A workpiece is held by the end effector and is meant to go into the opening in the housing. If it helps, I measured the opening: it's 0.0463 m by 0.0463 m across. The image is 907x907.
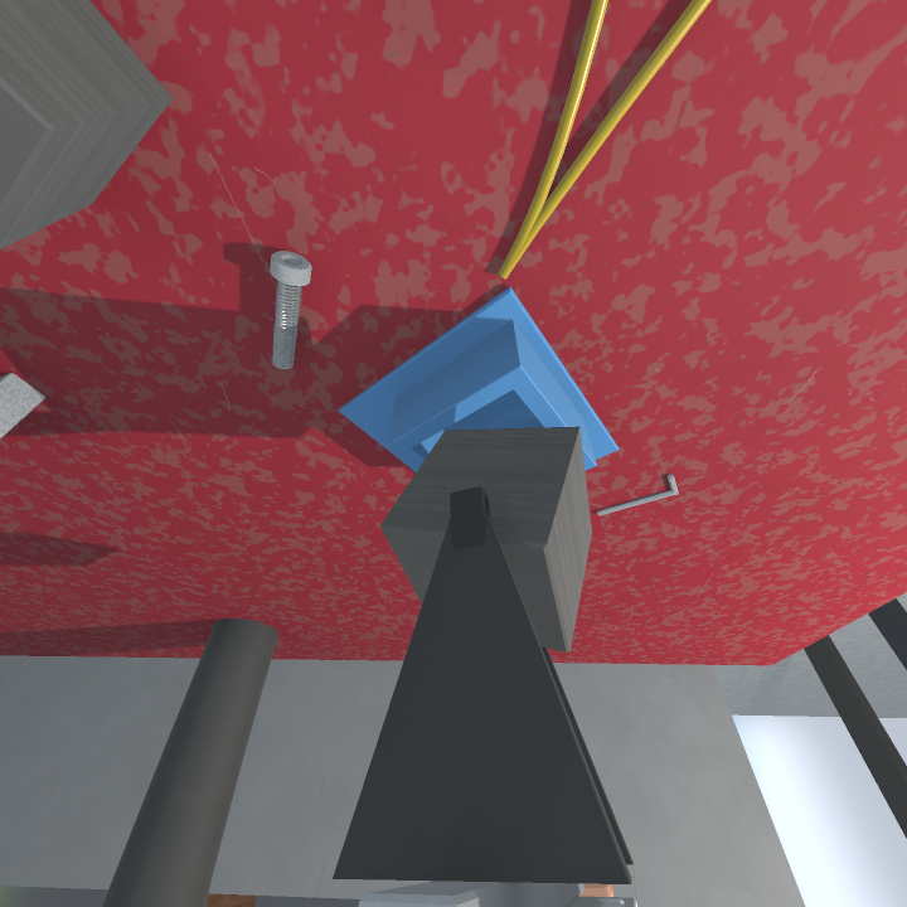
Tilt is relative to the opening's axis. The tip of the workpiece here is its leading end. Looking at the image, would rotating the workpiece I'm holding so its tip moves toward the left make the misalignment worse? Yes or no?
No
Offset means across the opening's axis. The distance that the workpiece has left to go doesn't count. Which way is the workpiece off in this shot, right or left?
It's off to the right.
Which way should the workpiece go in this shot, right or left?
It should go left.
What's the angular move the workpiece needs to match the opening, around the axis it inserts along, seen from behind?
20 degrees counterclockwise
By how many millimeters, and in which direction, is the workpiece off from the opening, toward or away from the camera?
4.8 mm toward the camera
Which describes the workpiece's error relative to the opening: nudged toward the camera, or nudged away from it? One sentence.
It's nudged toward the camera.
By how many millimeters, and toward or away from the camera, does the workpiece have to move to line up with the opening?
4.8 mm away from the camera.
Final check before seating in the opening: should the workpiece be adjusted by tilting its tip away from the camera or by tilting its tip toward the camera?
It should be adjusted by tilting its tip 9° toward the camera.
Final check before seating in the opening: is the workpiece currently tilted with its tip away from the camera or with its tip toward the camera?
It is tilted with its tip 9° away from the camera.
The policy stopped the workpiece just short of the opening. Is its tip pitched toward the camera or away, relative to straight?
Its tip is pitched away from the camera.
